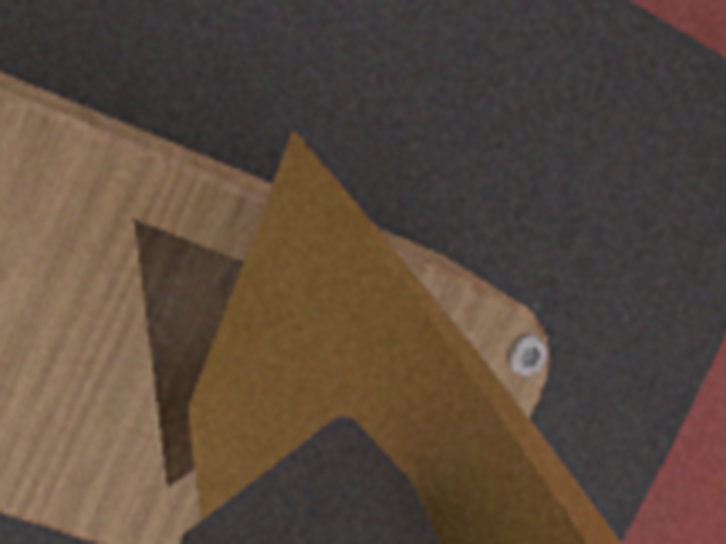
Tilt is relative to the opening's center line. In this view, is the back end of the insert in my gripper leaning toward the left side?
Yes
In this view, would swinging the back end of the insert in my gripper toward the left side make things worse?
Yes
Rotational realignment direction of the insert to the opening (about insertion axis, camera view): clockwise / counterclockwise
counterclockwise
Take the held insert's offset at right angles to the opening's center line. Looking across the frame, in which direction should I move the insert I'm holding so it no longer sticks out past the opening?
To the left.
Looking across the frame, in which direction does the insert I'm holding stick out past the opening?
To the right.
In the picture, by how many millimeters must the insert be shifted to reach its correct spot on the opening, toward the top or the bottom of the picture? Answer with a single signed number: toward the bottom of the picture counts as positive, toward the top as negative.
+7 mm
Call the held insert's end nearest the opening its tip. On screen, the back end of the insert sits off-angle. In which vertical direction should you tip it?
Up
